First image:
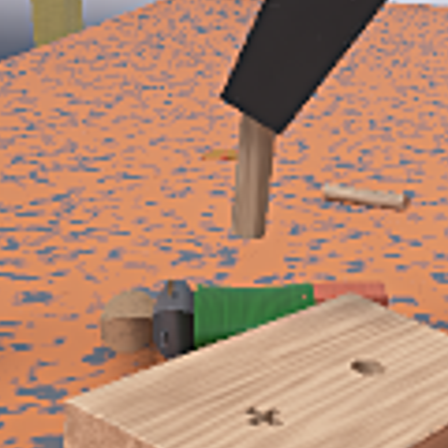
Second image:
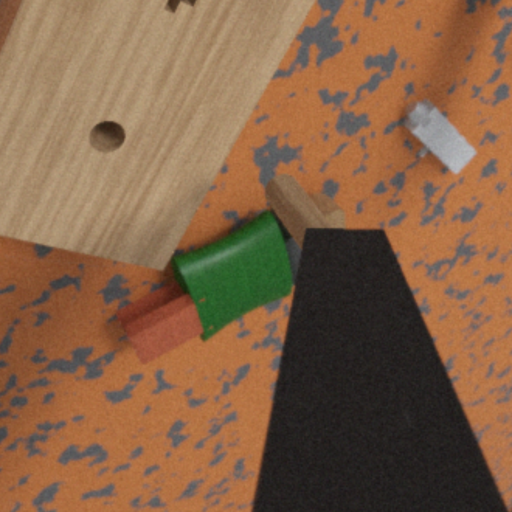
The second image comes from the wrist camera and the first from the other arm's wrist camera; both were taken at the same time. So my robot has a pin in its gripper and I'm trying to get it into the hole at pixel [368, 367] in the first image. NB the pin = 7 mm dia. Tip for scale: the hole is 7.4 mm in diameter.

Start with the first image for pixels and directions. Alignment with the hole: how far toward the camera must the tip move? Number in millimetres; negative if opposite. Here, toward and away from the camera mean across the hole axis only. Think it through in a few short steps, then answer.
The first image: tip at (248, 232), hole at (368, 367)
The second image: tip at (280, 189), hole at (107, 136)
Let g be the gap along the axis, d the offset away from the first image's camera, and s the offset to the right in the first image
s ≈ -28.3 mm
In the first image it looks 23.4 mm out along the axis: 0.89 g + 0.45 d + 0.03 s = 23.4
In the second image it looks 20.6 mm out along the axis: 0.51 g + 0.85 d - 0.1 s = 20.6
Solving: g = 23.9 mm, d = 6.5 mm
Final answer: 6.5
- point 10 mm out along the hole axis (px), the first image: (376, 325)
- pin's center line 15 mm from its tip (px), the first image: (254, 163)
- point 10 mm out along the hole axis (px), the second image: (117, 161)
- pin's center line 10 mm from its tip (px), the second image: (301, 216)
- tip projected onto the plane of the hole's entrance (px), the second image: (242, 131)
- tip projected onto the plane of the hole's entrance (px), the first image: (235, 334)

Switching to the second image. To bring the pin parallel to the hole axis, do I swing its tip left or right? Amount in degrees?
2° right

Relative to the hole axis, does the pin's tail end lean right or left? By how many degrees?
2° right
